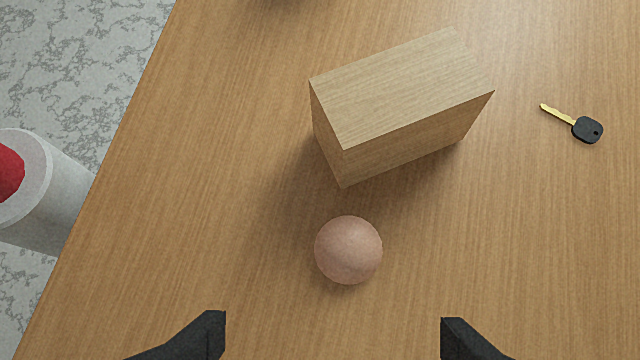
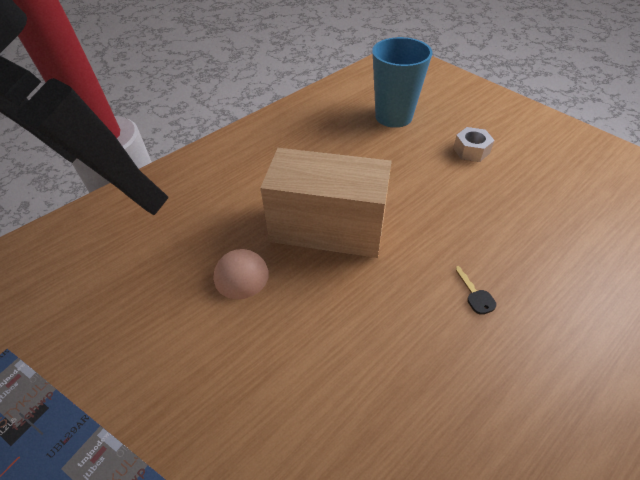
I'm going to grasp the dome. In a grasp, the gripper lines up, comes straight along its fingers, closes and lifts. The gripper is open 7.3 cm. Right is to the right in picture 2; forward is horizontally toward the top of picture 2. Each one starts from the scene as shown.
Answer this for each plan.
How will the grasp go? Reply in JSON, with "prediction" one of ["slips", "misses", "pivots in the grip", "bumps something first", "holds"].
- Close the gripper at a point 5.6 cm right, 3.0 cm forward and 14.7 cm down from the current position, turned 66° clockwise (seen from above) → {"prediction": "slips"}
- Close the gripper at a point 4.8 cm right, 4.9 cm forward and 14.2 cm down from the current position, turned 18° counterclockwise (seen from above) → {"prediction": "slips"}
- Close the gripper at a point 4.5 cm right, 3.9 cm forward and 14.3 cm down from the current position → {"prediction": "slips"}
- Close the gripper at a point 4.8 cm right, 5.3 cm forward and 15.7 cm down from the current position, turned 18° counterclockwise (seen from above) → {"prediction": "holds"}
